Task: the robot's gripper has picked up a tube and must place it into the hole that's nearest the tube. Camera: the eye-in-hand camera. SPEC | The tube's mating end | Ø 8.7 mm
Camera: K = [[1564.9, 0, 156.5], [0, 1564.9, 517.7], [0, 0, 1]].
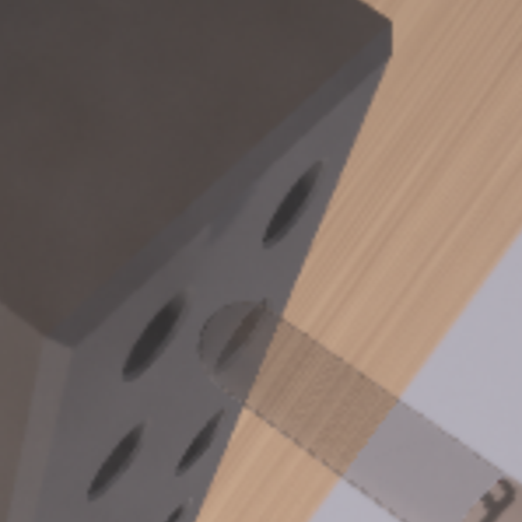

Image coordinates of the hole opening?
[159, 334]

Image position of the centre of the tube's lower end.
[211, 324]

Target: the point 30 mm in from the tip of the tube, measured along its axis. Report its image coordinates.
[462, 504]

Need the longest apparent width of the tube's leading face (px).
42 px

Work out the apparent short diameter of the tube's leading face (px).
19 px

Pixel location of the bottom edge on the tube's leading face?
[199, 341]

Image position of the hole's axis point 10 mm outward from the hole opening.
[240, 396]

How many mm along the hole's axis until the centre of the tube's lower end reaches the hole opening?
4 mm

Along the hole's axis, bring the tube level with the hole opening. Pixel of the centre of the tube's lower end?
[179, 301]

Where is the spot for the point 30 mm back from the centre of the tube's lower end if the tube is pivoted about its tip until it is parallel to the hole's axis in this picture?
[468, 515]

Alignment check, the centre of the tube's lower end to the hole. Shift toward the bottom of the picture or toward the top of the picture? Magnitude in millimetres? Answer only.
down, 4 mm

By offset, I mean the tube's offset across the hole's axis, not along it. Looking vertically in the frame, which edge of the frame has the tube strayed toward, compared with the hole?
The top edge

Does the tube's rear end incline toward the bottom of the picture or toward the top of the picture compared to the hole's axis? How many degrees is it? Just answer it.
up, 1°

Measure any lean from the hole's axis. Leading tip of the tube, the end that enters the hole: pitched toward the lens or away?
Away

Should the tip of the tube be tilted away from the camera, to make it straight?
No
